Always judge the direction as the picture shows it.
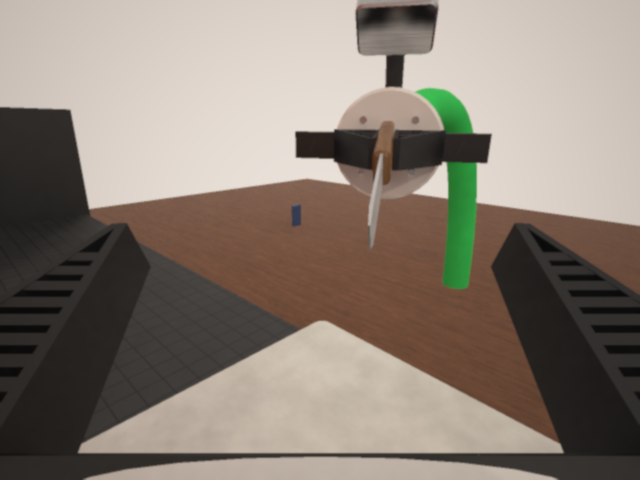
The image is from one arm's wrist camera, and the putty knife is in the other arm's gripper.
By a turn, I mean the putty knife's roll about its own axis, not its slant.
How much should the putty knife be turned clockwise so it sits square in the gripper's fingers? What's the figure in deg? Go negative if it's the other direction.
2
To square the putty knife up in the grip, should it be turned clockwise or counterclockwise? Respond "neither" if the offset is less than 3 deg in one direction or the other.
neither
